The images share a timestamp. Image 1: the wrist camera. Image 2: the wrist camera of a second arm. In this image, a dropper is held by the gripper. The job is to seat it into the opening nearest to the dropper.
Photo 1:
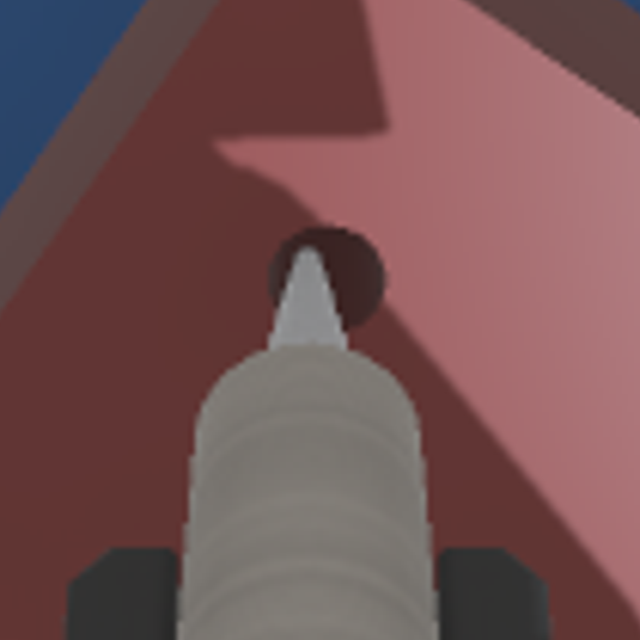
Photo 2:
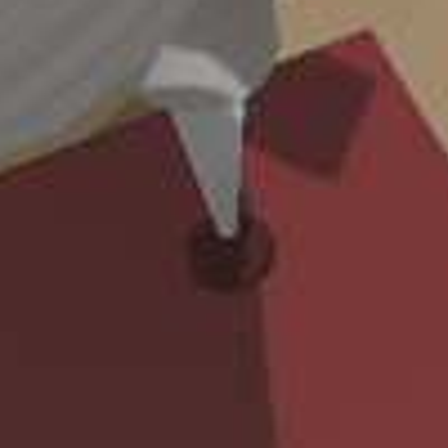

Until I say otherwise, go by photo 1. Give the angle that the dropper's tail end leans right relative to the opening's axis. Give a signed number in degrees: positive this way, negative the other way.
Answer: 0

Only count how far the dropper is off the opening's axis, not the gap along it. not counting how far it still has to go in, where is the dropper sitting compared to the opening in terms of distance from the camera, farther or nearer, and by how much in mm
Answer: nearer, 1.6 mm

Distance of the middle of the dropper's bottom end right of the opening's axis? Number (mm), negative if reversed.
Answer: -1.2

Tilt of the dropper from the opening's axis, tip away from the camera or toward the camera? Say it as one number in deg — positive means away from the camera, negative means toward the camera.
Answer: 0
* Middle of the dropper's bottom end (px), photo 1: (307,258)
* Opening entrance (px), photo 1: (326,280)
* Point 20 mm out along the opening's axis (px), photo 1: (330,434)
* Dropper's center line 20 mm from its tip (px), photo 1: (307,413)
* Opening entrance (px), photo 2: (229,252)
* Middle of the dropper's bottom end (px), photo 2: (227,230)
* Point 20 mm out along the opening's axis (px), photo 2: (206,96)
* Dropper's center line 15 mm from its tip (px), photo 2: (209,116)
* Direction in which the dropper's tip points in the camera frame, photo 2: [0.07, 0.71, 0.70]
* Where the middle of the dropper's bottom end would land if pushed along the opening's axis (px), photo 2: (227,231)
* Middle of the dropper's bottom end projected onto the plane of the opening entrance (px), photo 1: (307,257)
